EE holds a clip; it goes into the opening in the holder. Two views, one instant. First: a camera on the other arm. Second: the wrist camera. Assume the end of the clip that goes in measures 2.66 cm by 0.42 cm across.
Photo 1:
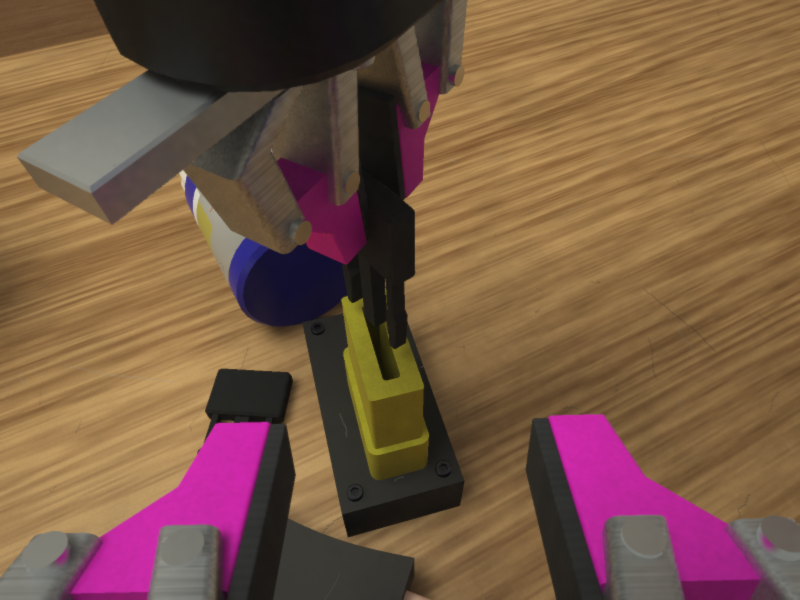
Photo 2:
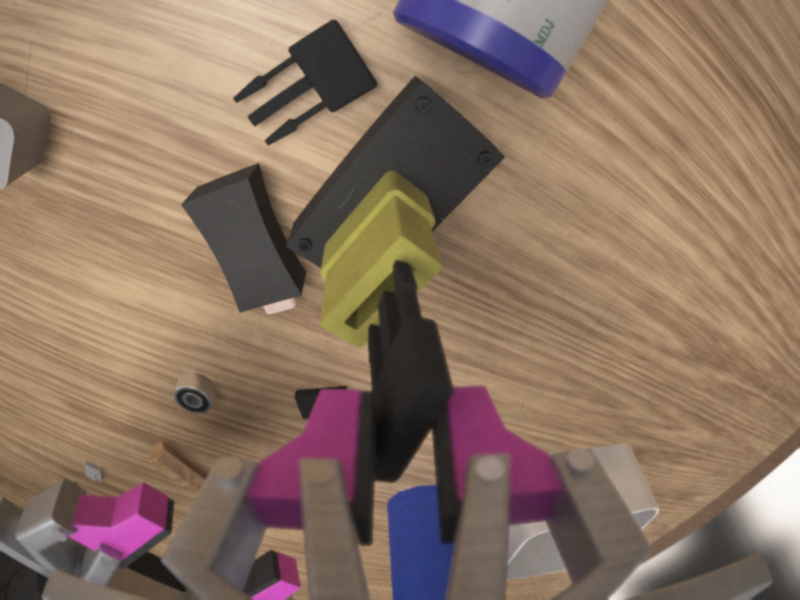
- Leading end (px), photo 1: (376, 319)
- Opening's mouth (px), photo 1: (380, 340)
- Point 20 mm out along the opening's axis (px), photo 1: (377, 295)
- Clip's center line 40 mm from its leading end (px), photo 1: (366, 209)
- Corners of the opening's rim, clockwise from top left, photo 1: (361, 306), (377, 303), (401, 377), (383, 381)
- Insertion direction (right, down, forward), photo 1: [0.01, 0.64, 0.77]
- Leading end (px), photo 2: (387, 298)
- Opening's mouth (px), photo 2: (378, 297)
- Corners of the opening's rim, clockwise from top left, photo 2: (403, 259), (417, 269), (356, 330), (343, 322)
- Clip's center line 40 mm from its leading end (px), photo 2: (402, 410)
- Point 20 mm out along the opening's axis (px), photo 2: (381, 344)
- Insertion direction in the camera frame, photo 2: [-0.06, -0.58, 0.81]
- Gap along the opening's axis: 5.0 mm
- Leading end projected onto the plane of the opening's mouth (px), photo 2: (387, 288)
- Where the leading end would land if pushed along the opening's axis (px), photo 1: (376, 330)

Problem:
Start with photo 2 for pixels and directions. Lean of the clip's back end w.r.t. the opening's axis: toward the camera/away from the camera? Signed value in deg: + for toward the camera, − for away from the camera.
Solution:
2

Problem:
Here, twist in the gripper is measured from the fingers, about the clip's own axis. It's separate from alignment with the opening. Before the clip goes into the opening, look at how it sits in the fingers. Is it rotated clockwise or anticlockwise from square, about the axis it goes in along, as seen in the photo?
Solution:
It's rotated clockwise from square.

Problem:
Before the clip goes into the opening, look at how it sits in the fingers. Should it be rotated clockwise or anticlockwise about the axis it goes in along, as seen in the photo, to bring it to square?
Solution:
It should be rotated anticlockwise.

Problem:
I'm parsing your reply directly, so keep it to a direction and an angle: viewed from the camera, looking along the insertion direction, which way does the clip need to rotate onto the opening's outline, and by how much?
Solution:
clockwise 21°

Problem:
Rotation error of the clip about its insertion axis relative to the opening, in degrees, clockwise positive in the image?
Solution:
-21

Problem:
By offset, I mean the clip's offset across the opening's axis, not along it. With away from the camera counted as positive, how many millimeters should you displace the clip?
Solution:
2.8 mm

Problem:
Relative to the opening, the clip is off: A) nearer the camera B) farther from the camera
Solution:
A

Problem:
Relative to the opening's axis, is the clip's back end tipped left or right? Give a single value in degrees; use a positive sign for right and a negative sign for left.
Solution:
1

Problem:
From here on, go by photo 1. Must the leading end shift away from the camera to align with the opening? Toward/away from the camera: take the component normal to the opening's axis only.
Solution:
No
